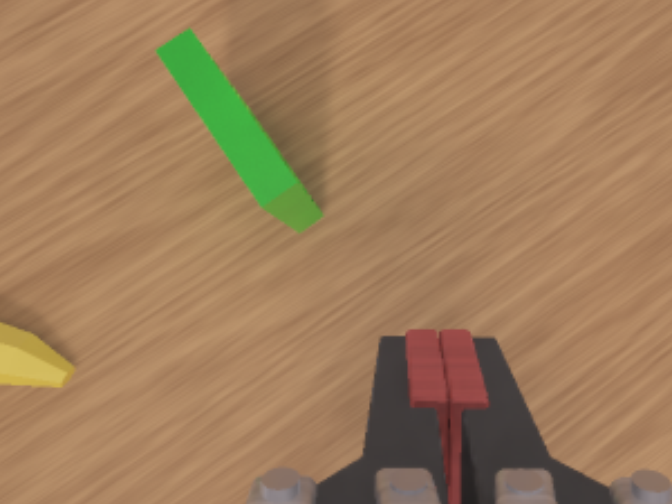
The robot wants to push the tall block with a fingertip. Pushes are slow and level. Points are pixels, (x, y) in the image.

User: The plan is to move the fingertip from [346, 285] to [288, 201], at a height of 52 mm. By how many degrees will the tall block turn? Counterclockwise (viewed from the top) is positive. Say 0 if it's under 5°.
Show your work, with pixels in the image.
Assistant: In the image, it goes mostly up.
The center of mass is at [253, 146].
The push's line passes through the center of mass.
Pushing up, through the center of mass, slides it with almost no turn.
Answer: 0
